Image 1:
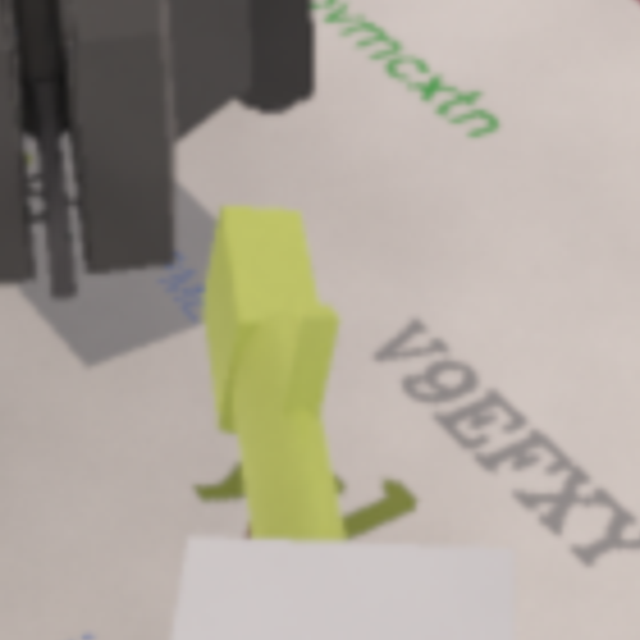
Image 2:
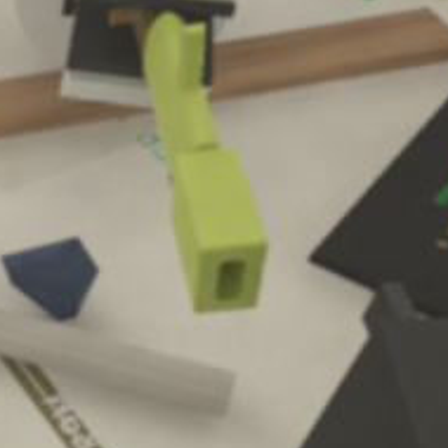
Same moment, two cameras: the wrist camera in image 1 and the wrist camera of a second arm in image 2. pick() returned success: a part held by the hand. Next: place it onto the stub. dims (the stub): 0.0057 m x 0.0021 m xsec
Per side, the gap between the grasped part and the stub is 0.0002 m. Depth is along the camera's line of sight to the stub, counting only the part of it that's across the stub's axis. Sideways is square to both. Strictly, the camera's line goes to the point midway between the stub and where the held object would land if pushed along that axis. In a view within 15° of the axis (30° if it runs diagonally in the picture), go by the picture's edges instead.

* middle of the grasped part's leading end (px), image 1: [251, 258]
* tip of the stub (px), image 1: [62, 270]
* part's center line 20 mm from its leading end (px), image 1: [278, 423]
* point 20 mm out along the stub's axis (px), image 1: [79, 439]
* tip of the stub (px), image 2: [380, 301]
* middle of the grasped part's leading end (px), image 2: [229, 281]
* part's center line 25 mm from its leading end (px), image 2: [186, 131]
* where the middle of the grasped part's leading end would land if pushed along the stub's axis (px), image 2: [235, 296]
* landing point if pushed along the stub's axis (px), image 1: [247, 241]
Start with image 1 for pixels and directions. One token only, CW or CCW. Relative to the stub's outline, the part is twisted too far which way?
CW
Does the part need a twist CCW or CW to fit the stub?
It needs an 11° twist CCW.
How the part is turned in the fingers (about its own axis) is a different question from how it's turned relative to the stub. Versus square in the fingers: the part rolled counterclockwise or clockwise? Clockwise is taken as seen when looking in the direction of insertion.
clockwise
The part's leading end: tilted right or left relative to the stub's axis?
right
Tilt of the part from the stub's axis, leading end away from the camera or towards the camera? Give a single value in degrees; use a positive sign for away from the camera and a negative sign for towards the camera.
1
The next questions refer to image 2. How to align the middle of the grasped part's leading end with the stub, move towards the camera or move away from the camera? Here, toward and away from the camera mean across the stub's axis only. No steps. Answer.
away
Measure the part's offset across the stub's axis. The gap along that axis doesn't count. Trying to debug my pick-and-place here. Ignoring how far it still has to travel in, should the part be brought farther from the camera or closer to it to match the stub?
Farther
